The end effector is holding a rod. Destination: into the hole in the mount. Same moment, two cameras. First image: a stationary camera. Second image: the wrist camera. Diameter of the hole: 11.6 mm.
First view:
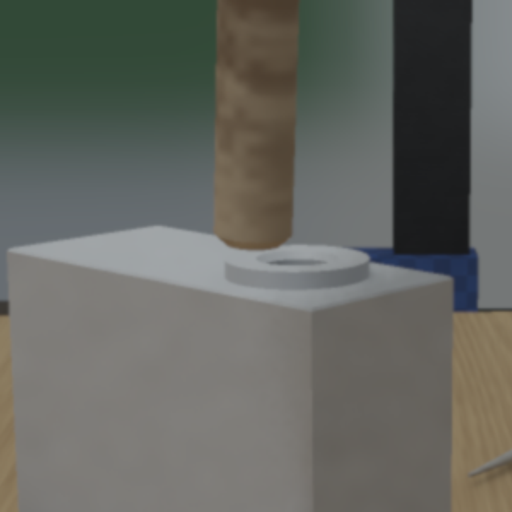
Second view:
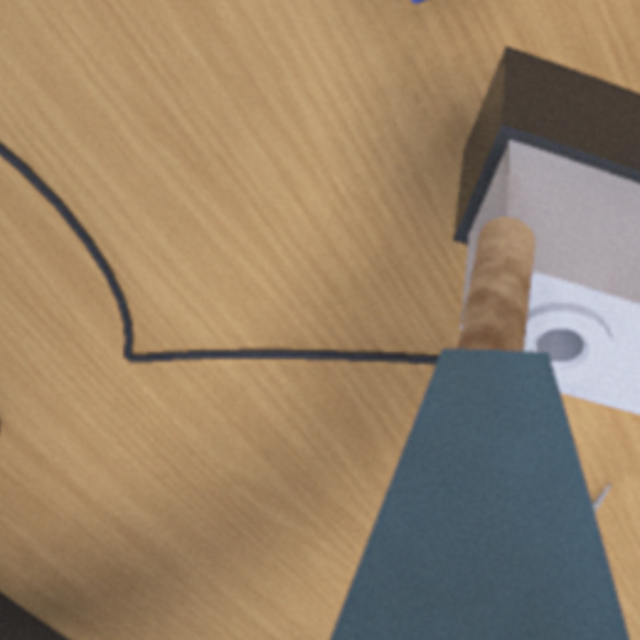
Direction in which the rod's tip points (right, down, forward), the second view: [0.12, -0.69, 0.72]
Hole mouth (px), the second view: (560, 349)
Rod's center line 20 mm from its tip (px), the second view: (498, 299)

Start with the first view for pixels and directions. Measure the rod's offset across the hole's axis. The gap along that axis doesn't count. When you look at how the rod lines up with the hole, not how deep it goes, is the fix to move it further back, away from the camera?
Yes

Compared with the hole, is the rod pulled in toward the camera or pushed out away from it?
Pulled in
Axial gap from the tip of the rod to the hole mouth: 10 mm
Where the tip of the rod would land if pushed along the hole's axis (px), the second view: (508, 206)
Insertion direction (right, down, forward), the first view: [-0.03, 0.98, 0.19]
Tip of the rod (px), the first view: (253, 244)
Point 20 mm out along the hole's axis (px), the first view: (296, 144)
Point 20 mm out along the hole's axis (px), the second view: (561, 412)
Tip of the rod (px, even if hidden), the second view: (507, 236)
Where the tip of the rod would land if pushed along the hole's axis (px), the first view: (254, 312)
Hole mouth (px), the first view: (297, 258)
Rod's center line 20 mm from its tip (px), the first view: (256, 110)

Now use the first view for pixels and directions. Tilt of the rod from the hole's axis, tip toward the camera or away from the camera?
Away

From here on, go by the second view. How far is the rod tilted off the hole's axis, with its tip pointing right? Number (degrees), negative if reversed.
3

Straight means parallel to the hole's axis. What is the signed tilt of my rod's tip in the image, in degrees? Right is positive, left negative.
3°
